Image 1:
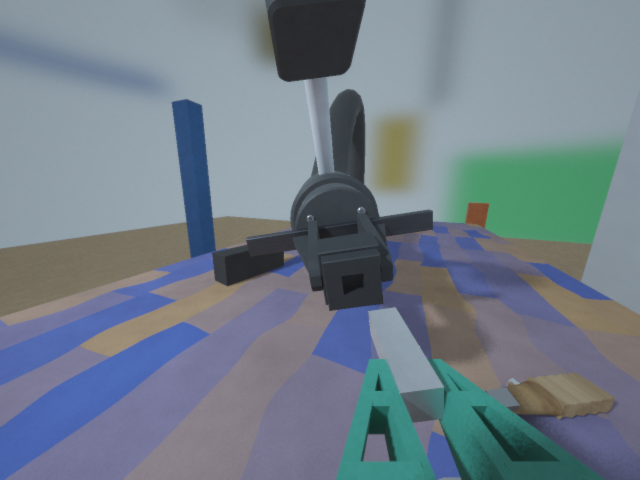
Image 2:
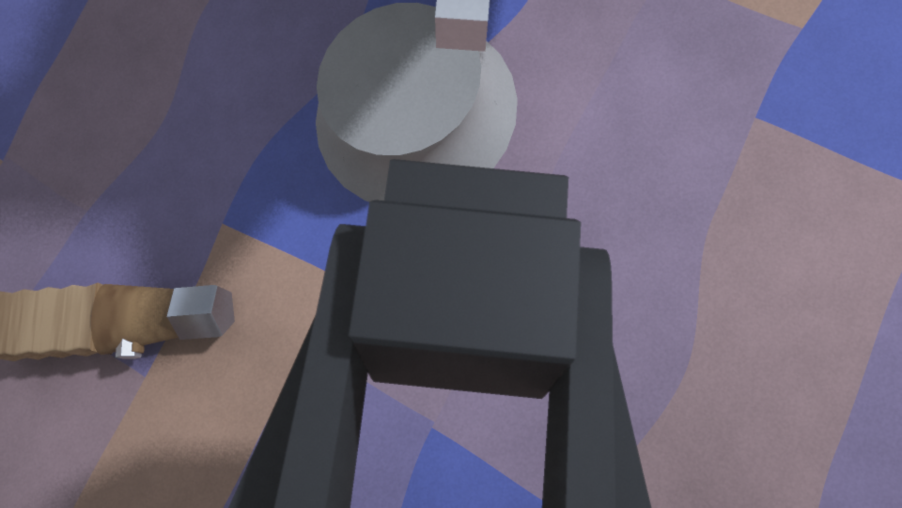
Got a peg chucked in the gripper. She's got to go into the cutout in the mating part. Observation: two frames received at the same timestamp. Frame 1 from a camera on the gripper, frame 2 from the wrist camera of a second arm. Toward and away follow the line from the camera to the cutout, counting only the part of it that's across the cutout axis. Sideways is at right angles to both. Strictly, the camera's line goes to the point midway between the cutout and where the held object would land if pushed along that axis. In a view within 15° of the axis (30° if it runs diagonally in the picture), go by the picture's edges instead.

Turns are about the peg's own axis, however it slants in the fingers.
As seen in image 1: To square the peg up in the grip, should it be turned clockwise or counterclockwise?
clockwise

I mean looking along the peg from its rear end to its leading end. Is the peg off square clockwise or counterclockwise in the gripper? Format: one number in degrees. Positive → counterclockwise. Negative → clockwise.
9

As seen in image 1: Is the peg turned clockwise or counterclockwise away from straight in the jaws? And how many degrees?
counterclockwise, 9 degrees

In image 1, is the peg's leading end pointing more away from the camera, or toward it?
away

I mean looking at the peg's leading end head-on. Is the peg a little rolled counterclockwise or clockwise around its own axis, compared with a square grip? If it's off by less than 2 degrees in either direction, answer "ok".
clockwise
